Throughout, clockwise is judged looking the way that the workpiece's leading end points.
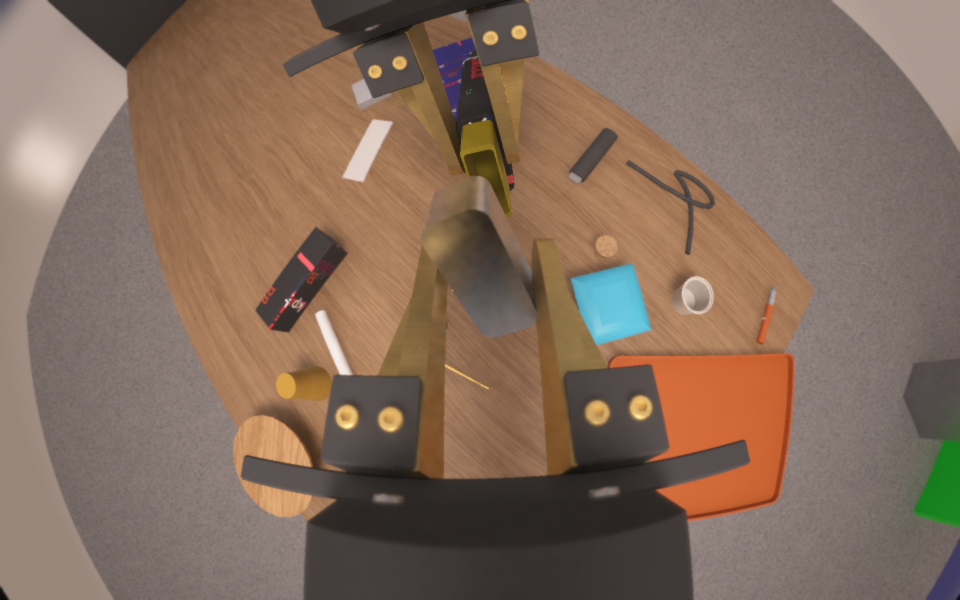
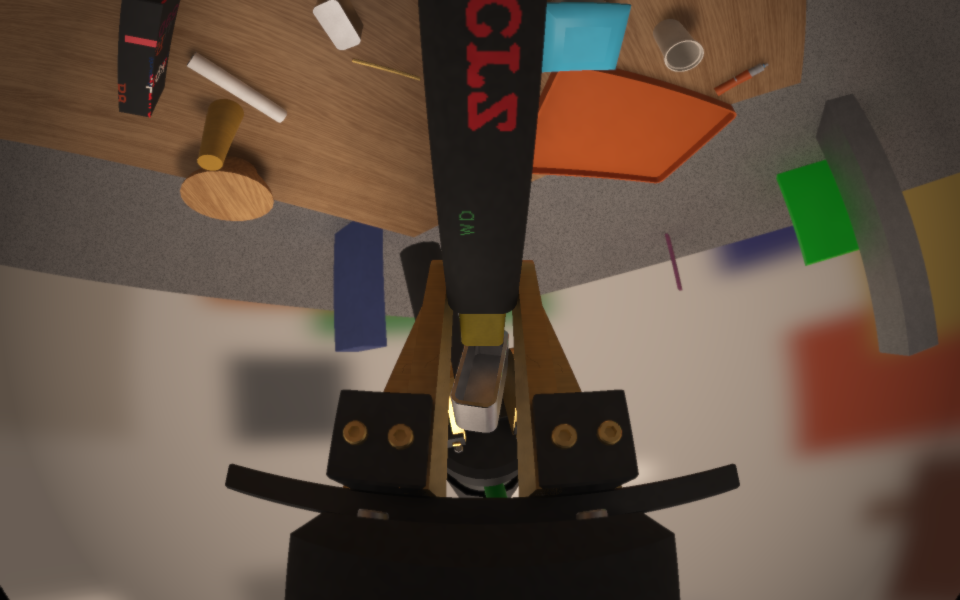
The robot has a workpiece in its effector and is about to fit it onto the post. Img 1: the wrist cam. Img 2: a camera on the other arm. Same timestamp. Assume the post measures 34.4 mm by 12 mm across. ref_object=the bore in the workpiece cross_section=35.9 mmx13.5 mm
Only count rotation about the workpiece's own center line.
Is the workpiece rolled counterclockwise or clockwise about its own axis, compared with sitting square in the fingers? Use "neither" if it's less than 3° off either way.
Counterclockwise
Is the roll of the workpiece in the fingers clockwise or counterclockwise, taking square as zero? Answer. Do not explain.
Counterclockwise
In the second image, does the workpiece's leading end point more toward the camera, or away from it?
Toward
